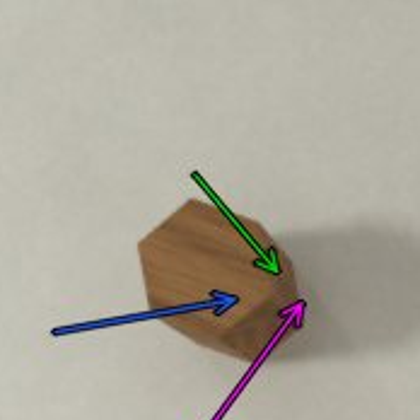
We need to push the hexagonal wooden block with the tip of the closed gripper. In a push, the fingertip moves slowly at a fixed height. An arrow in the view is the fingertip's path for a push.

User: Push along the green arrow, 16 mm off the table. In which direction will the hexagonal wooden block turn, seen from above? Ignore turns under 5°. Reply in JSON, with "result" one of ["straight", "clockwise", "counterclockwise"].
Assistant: {"result": "clockwise"}
